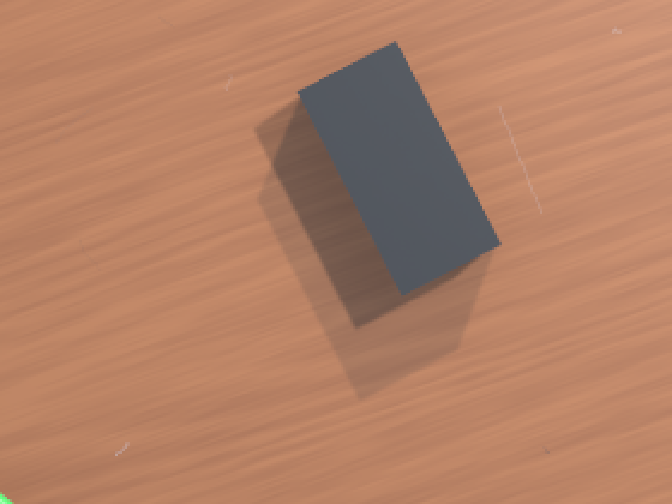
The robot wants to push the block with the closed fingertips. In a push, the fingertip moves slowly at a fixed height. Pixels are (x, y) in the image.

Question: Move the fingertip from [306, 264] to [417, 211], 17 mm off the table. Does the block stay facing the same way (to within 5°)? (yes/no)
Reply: no
